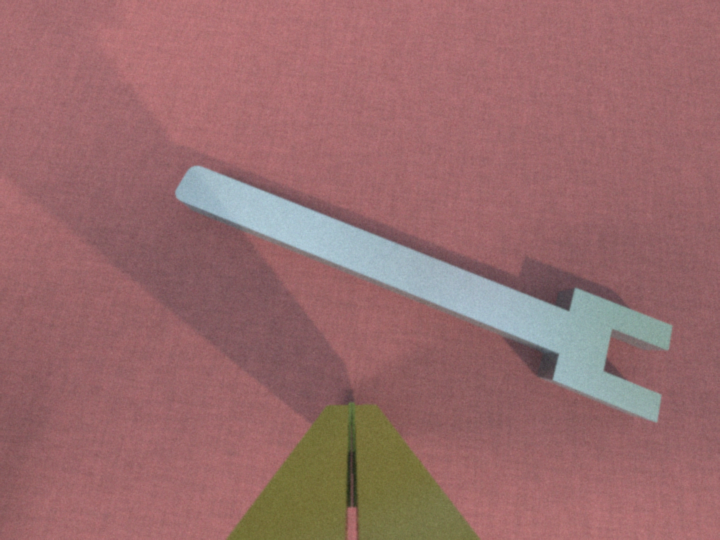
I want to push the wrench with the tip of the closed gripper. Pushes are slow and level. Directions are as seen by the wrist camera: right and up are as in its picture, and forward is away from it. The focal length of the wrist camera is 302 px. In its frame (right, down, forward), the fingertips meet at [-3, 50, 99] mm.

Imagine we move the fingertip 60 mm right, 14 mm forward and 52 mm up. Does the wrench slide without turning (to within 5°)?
No.
